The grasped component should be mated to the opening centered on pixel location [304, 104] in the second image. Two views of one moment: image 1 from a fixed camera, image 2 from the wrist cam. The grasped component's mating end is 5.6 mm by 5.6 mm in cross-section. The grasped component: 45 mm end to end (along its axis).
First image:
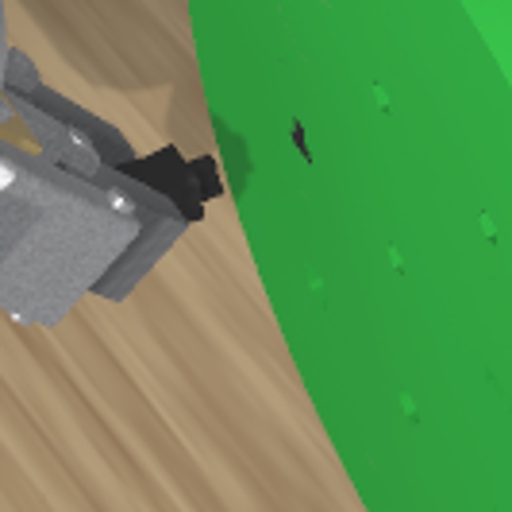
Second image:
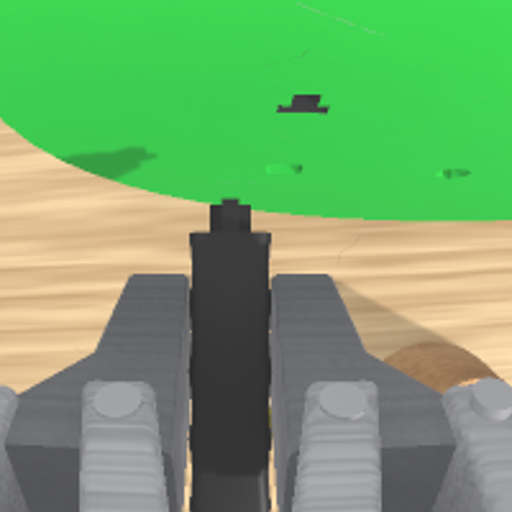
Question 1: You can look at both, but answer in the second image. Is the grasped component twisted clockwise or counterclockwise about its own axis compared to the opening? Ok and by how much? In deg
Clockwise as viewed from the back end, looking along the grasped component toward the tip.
Hard to tell from this view: probably between 14° clockwise and 16° counterclockwise. I'd look again from closer, or from another side.
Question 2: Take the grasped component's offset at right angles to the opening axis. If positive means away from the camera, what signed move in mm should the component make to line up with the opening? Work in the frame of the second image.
-8.6 mm
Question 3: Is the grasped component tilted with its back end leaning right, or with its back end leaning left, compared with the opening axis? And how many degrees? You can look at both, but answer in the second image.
0°
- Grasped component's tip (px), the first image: (215, 170)
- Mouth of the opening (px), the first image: (300, 137)
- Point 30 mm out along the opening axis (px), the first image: (120, 207)
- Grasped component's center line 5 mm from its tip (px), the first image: (185, 181)
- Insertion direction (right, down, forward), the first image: [0.81, -0.36, 0.46]
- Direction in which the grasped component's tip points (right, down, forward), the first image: [0.81, -0.36, 0.46]
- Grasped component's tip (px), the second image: (230, 202)
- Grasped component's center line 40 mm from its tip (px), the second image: (230, 498)
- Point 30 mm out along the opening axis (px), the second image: (308, 346)
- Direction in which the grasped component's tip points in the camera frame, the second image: [0.00, -1.00, 0.08]
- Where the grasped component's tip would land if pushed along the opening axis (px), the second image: (230, 126)
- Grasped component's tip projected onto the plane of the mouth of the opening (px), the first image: (278, 145)
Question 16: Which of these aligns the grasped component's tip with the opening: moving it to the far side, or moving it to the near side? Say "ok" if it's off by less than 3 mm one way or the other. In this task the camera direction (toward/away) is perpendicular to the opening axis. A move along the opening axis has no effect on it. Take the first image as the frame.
Near side
